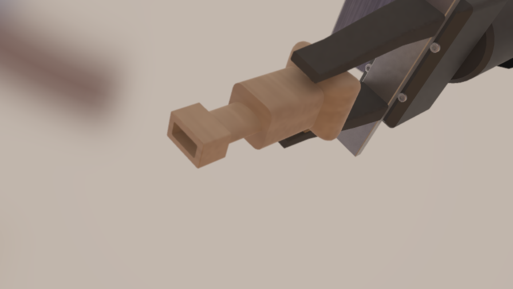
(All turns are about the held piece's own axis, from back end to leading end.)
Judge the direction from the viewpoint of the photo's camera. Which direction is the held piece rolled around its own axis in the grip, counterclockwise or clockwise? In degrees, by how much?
counterclockwise, 5°
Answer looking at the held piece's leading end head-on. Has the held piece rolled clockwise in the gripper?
no
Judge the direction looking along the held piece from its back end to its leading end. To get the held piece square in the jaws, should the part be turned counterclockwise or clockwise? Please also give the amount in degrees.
counterclockwise, 5°
